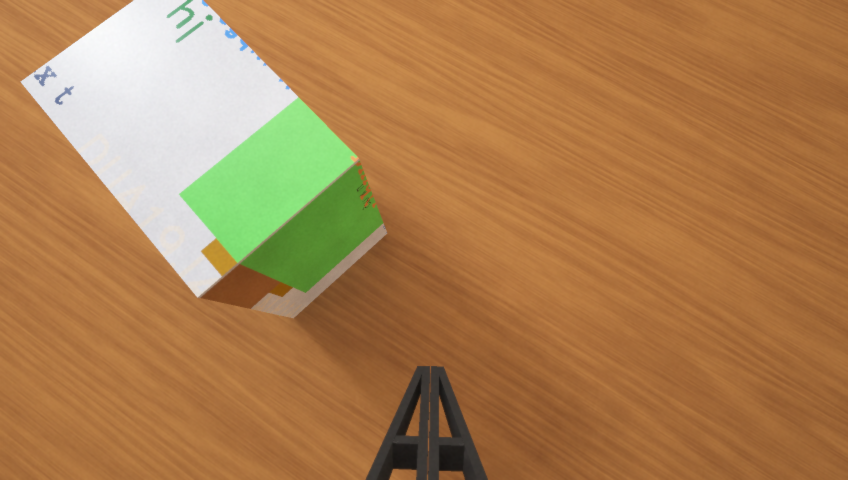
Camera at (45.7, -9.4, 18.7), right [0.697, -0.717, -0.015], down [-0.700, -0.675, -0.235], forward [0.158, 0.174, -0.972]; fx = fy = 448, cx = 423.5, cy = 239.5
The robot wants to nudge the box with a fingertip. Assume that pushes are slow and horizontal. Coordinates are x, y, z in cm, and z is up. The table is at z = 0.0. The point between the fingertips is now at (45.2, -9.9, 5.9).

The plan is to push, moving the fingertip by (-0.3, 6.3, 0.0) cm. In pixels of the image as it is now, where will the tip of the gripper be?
(272, 227)

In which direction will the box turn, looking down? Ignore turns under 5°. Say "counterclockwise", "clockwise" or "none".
none
